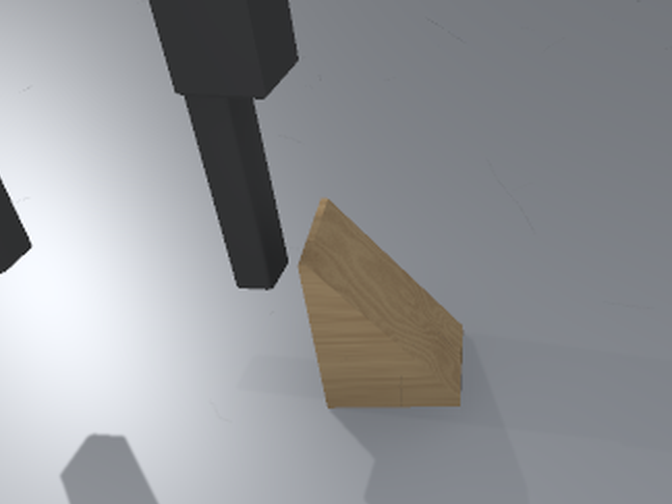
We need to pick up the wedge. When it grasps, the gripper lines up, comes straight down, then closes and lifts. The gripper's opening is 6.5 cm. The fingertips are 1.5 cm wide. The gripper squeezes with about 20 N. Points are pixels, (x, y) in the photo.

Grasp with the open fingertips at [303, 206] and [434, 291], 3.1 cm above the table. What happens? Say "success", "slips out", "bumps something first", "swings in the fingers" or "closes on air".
slips out
